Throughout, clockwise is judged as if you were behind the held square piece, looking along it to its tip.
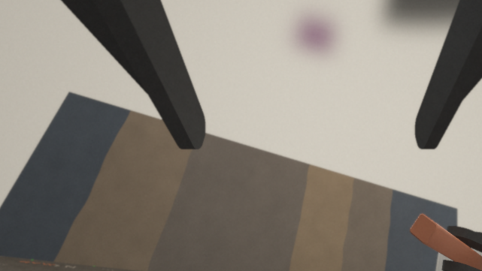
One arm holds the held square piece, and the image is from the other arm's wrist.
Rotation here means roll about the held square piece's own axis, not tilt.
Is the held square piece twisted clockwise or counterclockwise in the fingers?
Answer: counterclockwise
